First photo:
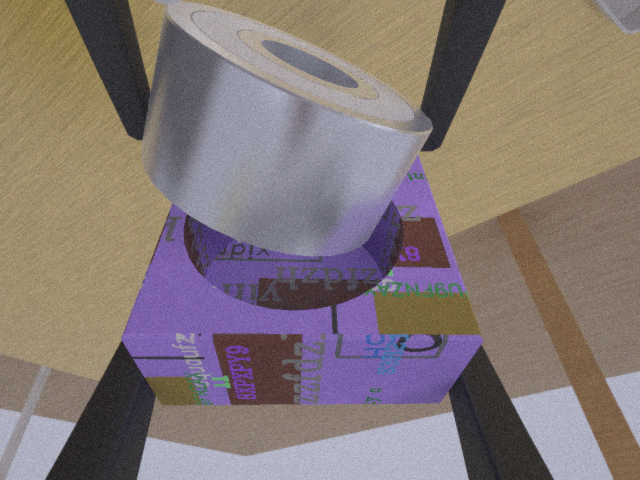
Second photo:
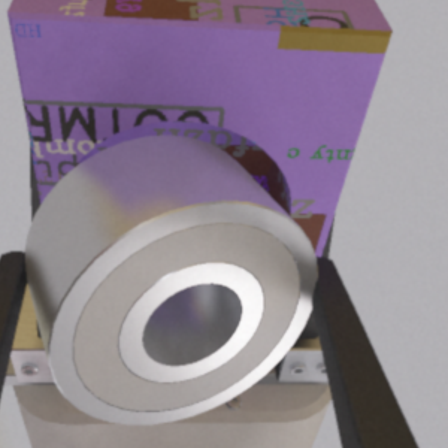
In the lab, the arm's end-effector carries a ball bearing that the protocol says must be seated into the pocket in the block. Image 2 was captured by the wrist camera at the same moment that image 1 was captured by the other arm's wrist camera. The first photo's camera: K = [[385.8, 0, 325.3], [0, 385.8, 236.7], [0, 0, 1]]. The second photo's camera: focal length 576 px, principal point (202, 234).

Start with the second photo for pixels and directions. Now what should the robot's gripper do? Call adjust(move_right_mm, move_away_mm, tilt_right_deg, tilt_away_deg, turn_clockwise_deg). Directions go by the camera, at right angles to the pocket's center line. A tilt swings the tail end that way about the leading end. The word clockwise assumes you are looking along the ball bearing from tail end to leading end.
adjust(5.5, 1.2, -20, 11, 0)

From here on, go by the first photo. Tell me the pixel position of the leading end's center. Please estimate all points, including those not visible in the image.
(268, 177)

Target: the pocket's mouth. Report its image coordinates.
(296, 219)

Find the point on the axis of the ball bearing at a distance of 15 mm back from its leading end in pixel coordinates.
(295, 107)

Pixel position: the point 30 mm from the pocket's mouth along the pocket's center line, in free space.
(298, 82)

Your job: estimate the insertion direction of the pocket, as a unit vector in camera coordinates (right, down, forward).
[-0.06, 0.70, 0.71]

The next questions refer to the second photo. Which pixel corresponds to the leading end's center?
(149, 247)

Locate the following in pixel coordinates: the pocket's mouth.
(177, 216)

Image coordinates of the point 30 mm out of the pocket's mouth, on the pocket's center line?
(179, 339)

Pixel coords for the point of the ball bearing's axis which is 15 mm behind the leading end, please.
(177, 296)

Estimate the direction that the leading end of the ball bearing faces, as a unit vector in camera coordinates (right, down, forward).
[-0.38, -0.54, 0.75]

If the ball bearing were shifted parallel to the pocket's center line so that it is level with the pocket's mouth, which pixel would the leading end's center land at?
(150, 211)

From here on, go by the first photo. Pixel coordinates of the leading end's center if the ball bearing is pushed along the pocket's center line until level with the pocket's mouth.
(270, 214)

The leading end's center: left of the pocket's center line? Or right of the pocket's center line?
left

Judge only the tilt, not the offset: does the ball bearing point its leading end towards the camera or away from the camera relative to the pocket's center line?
towards

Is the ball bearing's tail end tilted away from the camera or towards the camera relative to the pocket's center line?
away
